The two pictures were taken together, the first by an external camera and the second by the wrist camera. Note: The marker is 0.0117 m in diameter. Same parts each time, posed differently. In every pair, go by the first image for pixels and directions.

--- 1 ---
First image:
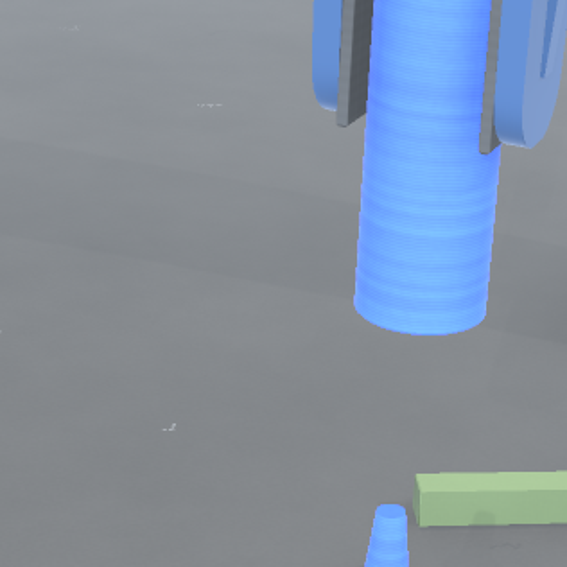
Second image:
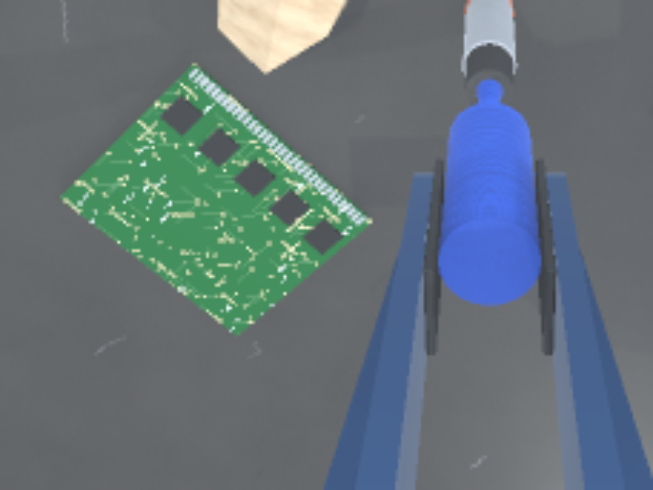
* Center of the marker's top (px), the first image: x=391, y=511
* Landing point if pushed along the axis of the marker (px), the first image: x=405, y=494

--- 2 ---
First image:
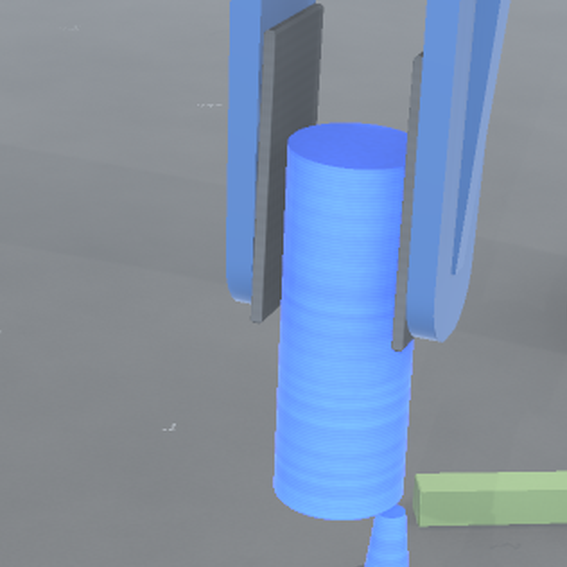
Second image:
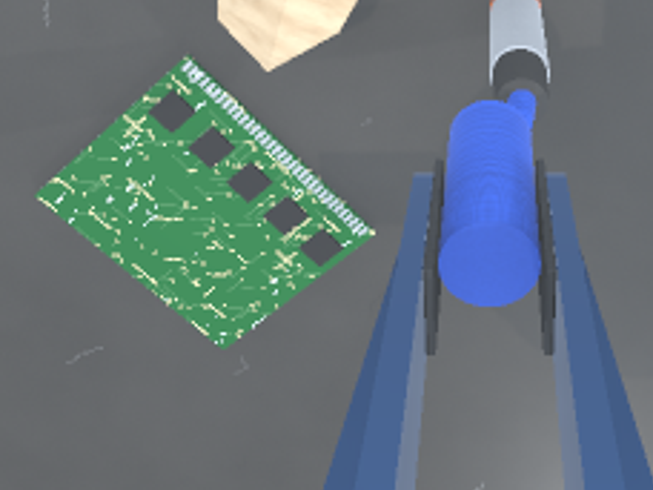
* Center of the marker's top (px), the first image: x=391, y=511
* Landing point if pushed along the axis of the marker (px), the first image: x=337, y=505

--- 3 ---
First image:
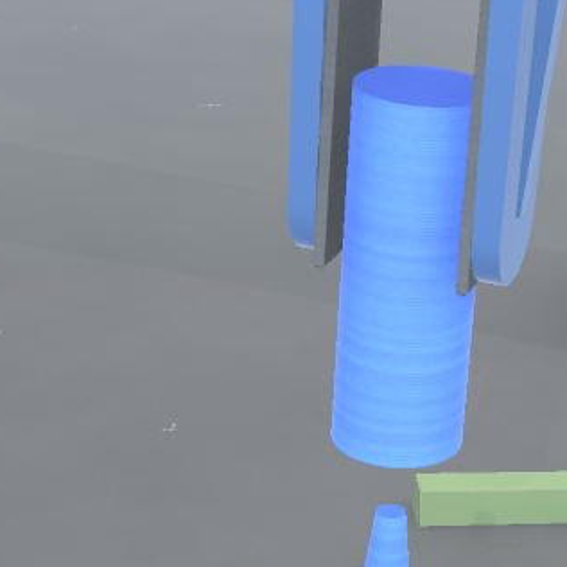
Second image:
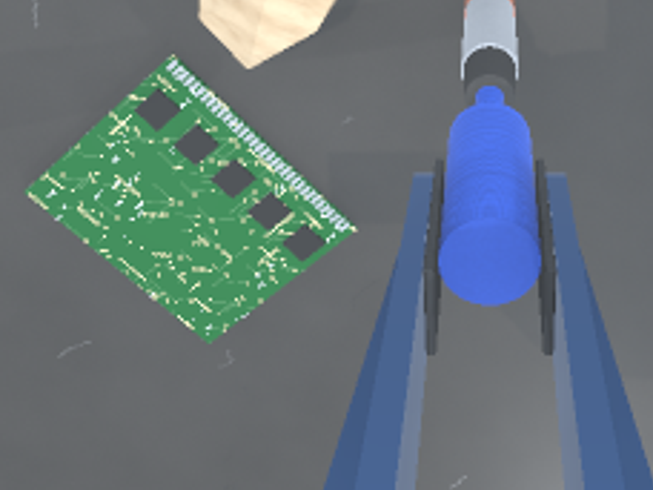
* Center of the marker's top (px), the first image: x=391, y=511
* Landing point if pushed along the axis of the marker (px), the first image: x=391, y=511

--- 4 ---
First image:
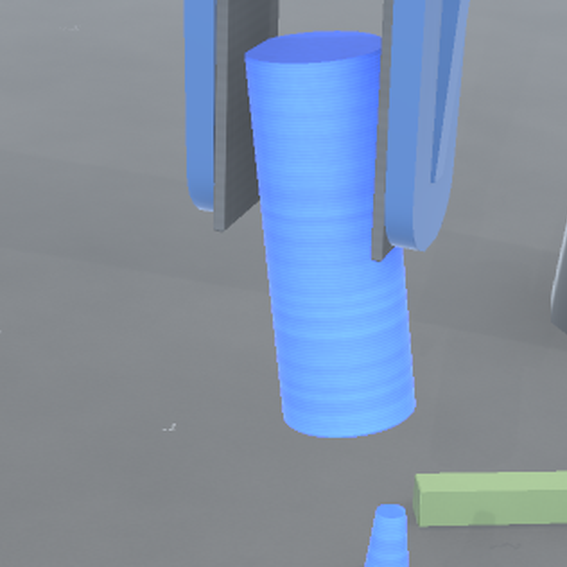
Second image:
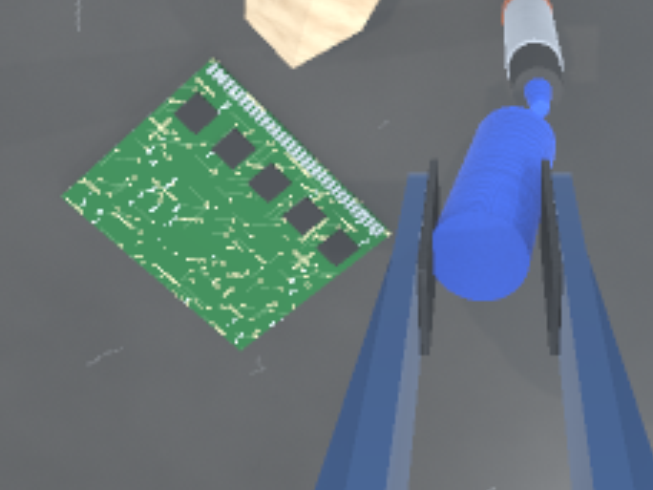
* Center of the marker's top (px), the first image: x=391, y=511
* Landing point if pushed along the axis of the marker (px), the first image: x=343, y=509

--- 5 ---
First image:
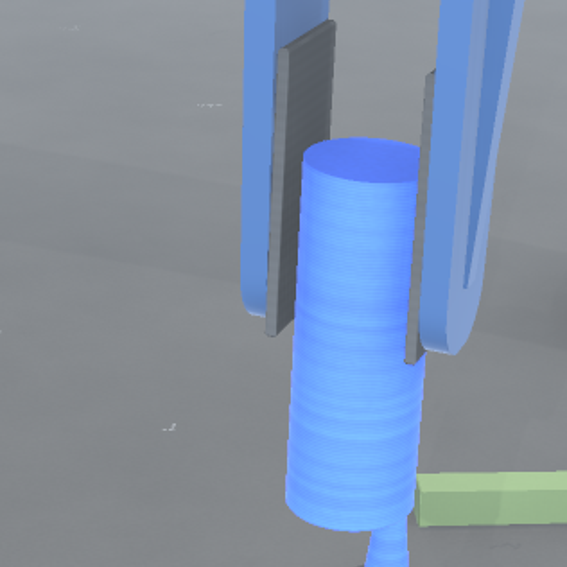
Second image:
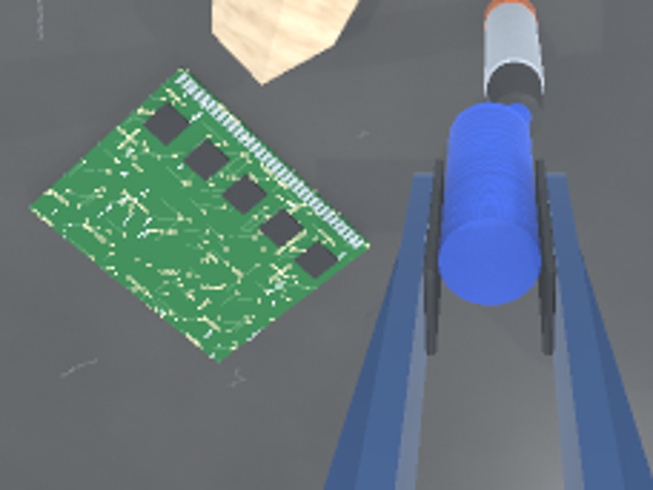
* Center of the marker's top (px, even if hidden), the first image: x=391, y=511
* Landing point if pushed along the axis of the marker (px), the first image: x=349, y=502

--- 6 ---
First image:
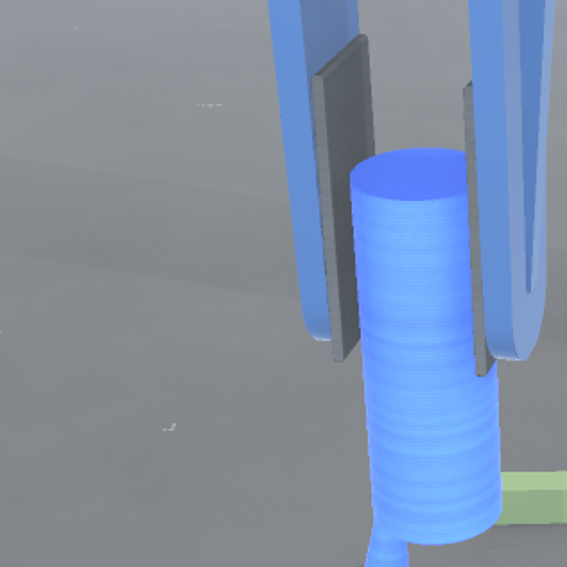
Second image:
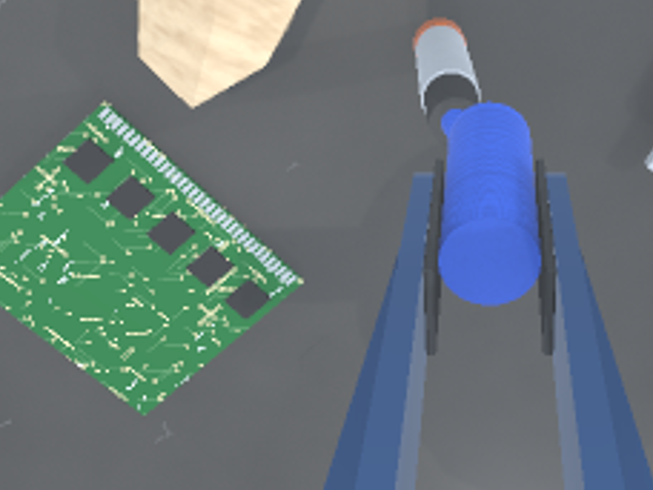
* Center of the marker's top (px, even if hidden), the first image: x=391, y=511
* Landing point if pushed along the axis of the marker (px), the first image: x=437, y=519
